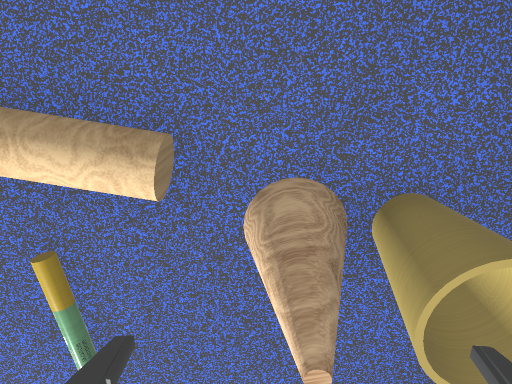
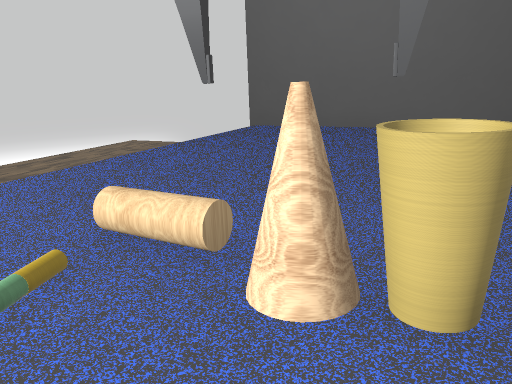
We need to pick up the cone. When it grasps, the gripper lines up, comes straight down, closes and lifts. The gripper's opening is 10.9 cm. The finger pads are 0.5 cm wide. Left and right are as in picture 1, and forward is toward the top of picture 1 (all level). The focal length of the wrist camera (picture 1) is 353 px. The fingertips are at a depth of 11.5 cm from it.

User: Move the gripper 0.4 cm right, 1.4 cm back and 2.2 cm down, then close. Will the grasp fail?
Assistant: No

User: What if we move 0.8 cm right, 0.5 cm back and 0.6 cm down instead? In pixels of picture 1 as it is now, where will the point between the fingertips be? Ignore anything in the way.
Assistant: (322, 344)

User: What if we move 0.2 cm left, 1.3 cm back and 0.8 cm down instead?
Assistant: (291, 357)

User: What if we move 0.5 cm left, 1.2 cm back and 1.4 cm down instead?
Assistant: (281, 344)

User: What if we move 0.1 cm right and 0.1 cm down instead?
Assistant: (301, 342)
